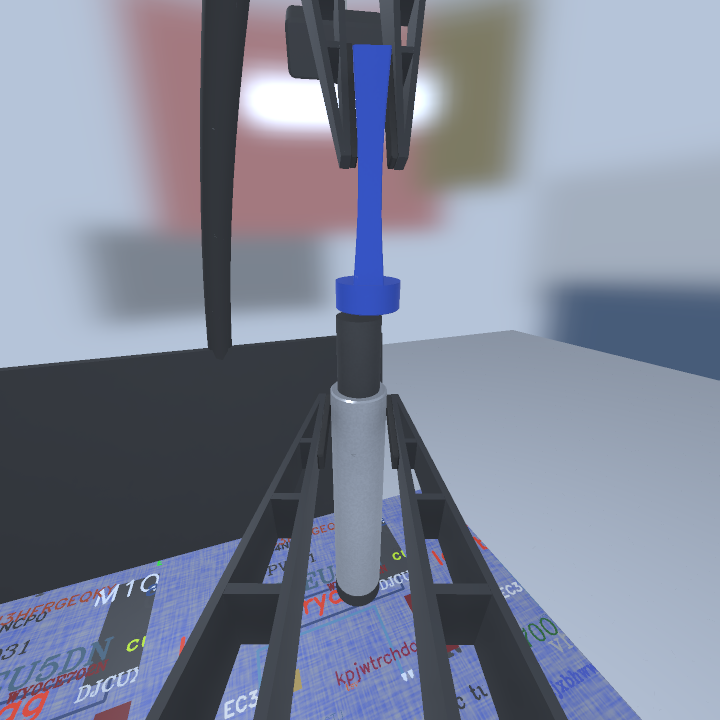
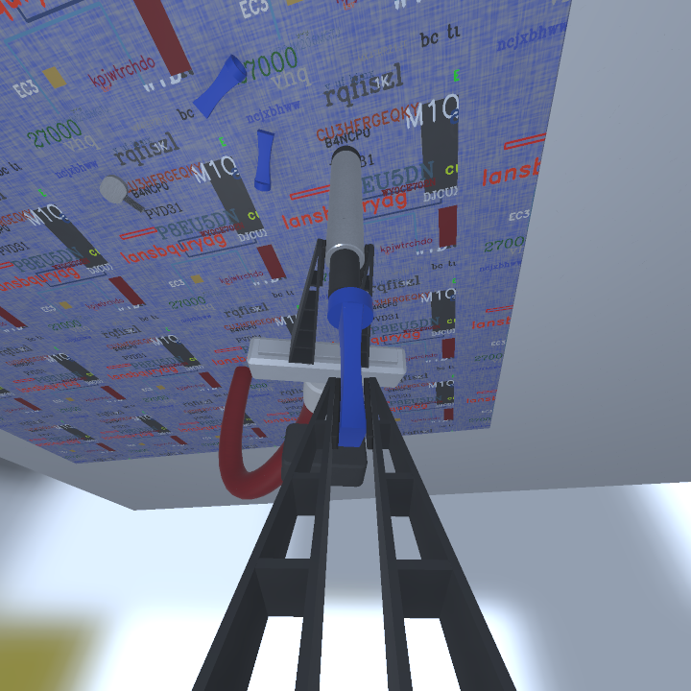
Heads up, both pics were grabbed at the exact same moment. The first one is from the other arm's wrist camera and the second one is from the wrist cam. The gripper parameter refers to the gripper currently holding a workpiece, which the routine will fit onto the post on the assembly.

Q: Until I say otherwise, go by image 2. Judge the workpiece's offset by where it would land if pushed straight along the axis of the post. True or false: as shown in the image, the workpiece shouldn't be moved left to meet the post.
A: False

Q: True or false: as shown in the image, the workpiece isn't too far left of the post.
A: True

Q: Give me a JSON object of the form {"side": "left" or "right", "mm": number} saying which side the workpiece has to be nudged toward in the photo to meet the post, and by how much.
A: {"side": "left", "mm": 3.0}
